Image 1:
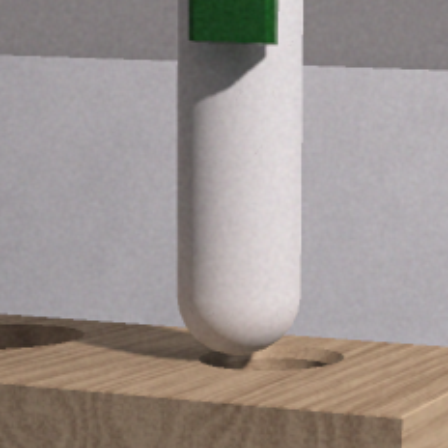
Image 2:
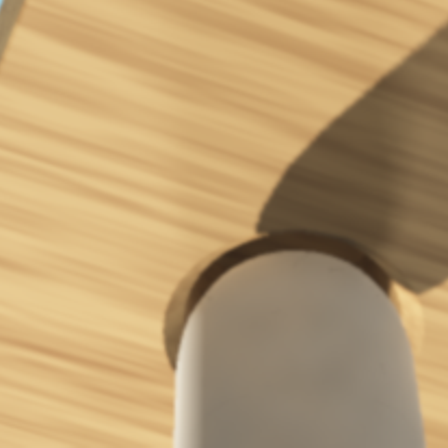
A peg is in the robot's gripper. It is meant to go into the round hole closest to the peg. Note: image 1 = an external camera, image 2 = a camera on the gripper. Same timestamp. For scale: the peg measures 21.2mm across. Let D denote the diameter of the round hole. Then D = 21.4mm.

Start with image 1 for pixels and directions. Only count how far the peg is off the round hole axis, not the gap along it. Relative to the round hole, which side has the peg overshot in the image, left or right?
Left
